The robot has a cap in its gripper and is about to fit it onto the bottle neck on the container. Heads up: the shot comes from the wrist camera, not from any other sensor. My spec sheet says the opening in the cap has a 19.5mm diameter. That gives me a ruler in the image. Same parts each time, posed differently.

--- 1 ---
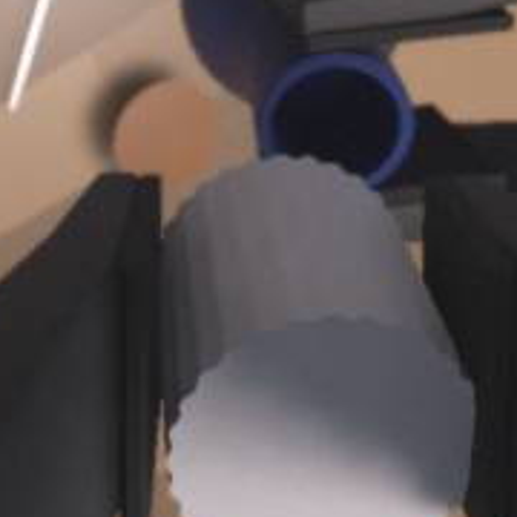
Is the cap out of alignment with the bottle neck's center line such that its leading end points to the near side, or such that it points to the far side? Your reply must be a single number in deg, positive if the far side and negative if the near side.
-1
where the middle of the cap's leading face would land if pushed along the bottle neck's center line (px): [260, 166]
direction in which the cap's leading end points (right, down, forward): [-0.08, -0.30, 0.95]

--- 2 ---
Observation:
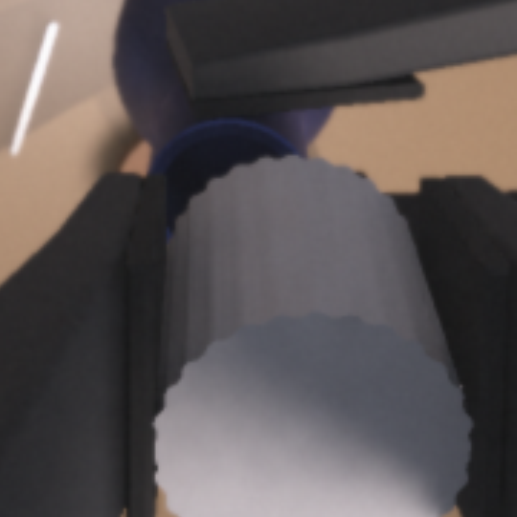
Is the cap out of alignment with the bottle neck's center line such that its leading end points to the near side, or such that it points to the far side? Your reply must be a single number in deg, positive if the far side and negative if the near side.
-2
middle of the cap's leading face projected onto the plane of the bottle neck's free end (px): [283, 208]
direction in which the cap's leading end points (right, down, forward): [0.01, -0.30, 0.96]

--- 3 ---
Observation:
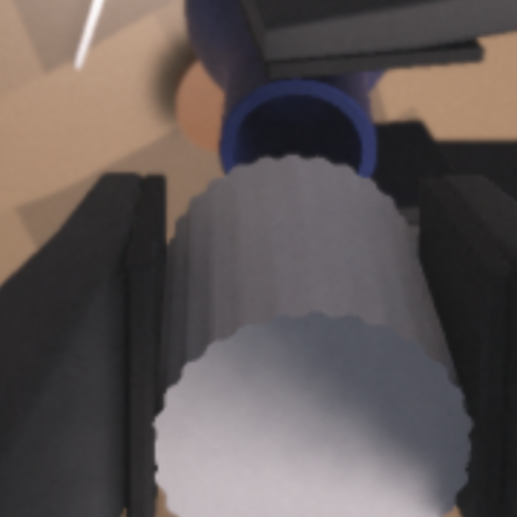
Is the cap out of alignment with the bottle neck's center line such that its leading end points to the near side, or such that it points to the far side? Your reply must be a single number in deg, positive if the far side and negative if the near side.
3
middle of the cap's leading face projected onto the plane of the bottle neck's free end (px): [289, 153]
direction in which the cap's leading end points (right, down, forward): [0.01, -0.30, 0.96]

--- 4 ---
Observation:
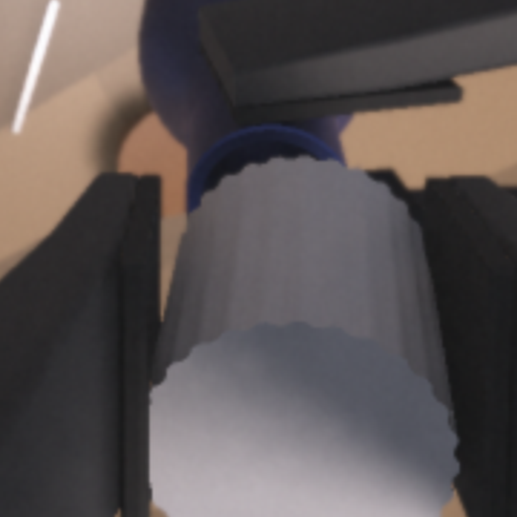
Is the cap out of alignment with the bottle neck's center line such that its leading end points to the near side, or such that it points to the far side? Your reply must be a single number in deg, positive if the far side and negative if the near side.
-1
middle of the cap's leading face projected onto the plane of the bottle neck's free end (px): [292, 202]
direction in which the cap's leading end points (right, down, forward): [0.10, -0.32, 0.94]
